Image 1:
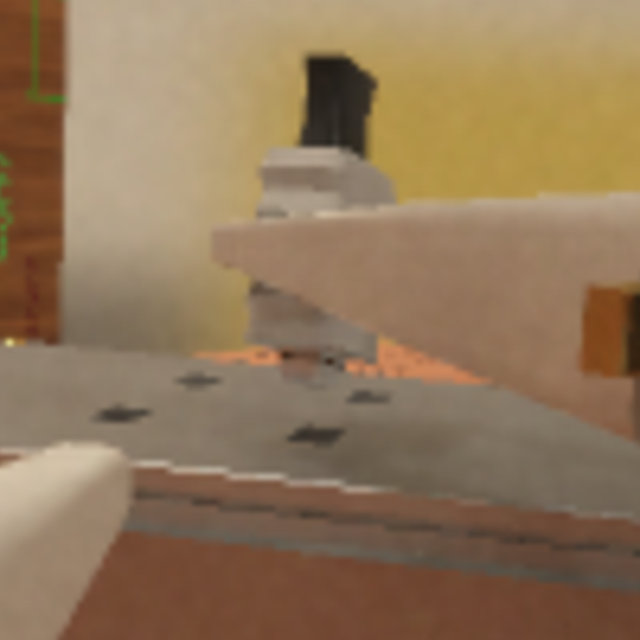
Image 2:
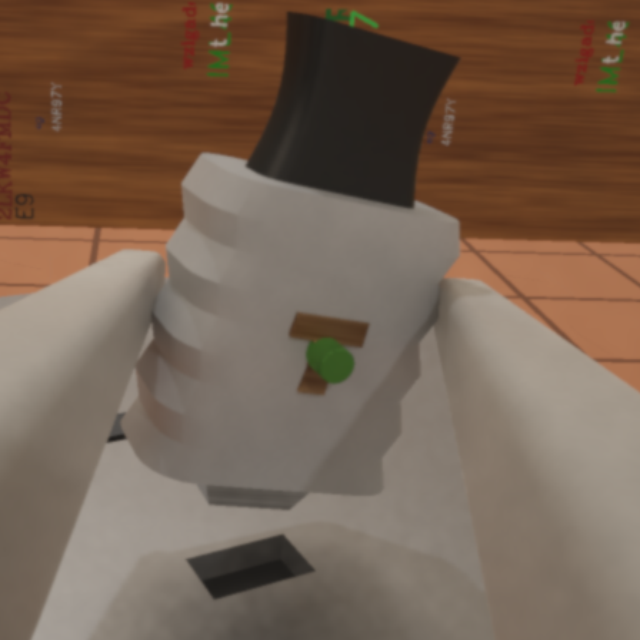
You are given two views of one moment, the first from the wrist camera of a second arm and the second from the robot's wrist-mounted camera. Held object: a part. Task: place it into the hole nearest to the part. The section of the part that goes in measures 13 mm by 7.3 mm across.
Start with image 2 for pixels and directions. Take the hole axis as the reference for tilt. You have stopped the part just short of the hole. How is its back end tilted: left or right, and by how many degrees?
Right, 11°
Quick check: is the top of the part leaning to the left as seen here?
No.
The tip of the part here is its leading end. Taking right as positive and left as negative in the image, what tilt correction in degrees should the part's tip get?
11°
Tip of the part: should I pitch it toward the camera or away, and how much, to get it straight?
Away, 7°
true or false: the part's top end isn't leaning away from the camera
false
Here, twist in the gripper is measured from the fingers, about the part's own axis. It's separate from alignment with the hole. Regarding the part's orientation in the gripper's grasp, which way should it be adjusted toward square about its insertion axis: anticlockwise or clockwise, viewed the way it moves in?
Clockwise
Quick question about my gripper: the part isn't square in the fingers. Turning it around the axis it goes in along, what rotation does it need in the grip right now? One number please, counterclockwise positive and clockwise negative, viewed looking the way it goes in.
-26°
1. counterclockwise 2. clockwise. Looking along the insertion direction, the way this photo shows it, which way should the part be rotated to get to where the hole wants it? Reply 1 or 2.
1
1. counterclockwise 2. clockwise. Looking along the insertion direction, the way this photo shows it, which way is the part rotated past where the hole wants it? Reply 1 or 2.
2
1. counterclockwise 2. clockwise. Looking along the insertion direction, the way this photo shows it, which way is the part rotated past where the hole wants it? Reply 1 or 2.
2
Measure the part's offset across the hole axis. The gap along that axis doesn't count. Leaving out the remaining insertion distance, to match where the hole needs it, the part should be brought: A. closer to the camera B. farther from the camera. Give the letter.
A
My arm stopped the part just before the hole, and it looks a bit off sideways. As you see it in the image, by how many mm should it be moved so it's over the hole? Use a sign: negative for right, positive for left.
-1.7 mm
